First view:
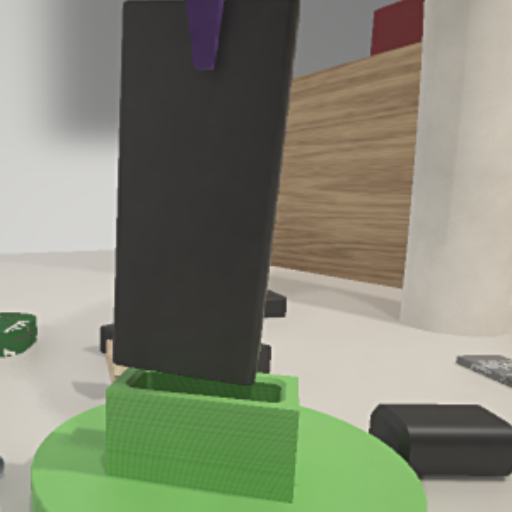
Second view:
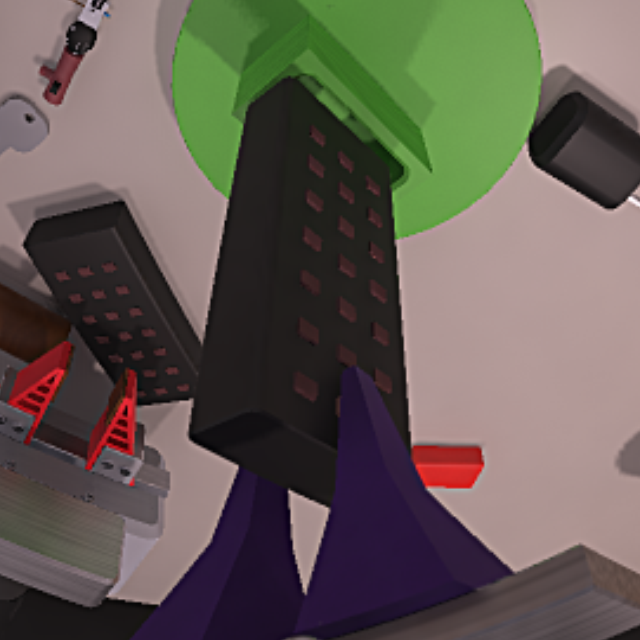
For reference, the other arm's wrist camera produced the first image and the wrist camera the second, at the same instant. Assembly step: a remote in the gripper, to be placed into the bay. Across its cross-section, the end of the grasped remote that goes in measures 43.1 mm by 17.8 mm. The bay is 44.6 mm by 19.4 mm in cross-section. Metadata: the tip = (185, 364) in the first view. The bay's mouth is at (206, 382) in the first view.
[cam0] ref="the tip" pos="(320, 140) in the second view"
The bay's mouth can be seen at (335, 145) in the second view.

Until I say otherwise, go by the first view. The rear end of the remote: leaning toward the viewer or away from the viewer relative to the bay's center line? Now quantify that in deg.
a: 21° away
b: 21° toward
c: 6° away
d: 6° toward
d
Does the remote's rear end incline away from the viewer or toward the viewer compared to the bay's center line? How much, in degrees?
toward, 6°
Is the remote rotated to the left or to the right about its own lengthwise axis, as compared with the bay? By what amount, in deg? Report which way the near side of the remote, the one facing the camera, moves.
left, 1°
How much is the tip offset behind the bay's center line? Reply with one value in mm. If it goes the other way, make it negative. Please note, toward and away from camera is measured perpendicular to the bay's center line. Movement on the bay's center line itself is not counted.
+1.1
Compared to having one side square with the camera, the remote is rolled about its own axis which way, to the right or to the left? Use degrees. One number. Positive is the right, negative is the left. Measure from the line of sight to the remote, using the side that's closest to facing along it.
-10
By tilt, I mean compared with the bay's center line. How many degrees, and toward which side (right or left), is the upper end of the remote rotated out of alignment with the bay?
2° to the right
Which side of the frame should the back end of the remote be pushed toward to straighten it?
Left
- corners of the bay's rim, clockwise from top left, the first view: (143, 366), (281, 380), (280, 401), (127, 385)
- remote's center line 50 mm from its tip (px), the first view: (197, 200)
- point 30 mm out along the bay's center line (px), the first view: (209, 286)
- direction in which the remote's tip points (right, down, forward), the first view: [-0.04, 0.95, 0.31]
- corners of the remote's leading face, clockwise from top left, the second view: (245, 108), (290, 73), (391, 169), (346, 198)
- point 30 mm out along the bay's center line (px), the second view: (338, 206)
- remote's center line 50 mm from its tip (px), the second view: (314, 274)
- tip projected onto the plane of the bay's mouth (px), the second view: (320, 131)
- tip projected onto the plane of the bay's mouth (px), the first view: (185, 380)
